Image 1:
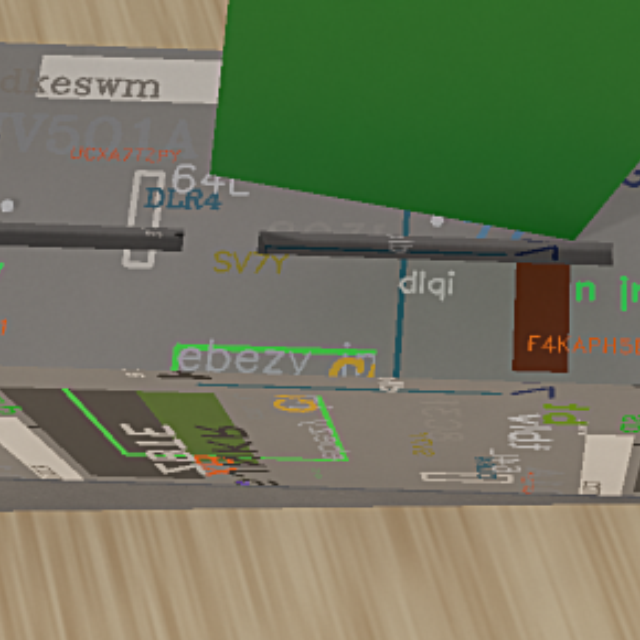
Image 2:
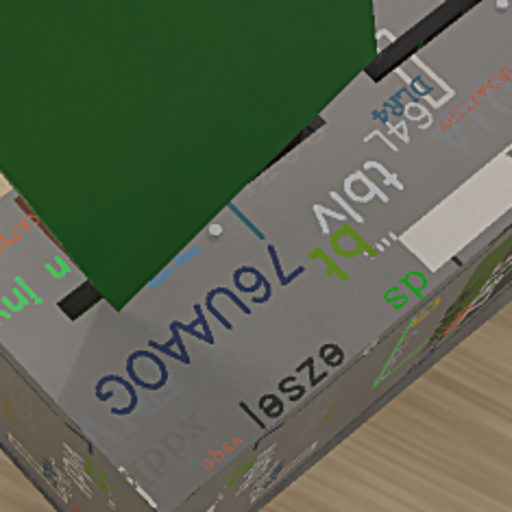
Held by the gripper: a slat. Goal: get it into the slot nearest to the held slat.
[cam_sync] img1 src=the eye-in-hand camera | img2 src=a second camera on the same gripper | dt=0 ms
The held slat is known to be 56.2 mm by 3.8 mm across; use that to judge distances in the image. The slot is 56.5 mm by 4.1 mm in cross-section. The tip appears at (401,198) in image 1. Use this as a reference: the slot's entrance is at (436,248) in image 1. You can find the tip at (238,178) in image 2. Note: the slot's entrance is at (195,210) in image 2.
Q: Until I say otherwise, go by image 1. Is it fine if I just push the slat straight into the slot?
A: No. Swing the slat's tail end 16 degrees left and 9 degrees away from the camera, pivoting on its tip. Shift the slat 0.41 cm right and 0.44 cm toward the camera. Then guide it straight in.
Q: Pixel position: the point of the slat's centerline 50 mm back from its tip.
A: (485,11)
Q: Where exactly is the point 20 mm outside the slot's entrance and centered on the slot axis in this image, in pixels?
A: (426,177)
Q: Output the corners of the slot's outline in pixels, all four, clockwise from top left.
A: (259,230), (613,242), (613,265), (256,254)
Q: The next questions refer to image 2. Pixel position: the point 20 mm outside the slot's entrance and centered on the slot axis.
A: (207,138)
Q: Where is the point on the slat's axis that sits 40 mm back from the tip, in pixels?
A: (187,43)
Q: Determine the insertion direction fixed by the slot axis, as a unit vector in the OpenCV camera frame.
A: [-0.03, 0.28, 0.96]
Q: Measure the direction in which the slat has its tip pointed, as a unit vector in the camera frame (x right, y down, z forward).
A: [0.25, 0.15, 0.96]
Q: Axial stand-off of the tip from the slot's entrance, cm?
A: 0.86 cm
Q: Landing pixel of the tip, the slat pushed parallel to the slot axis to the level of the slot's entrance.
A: (231,207)
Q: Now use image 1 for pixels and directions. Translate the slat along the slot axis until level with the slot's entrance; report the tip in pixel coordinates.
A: (406,227)
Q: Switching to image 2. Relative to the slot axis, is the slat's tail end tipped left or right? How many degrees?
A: Left, 15 degrees
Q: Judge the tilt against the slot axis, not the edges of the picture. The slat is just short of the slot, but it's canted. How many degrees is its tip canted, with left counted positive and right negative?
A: -15°
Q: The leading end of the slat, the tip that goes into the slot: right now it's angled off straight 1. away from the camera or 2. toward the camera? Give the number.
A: 1
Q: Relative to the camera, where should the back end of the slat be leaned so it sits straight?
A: Away from the camera
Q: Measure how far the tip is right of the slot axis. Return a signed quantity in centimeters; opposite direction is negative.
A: +0.58
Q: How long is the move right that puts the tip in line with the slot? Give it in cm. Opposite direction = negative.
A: -0.58
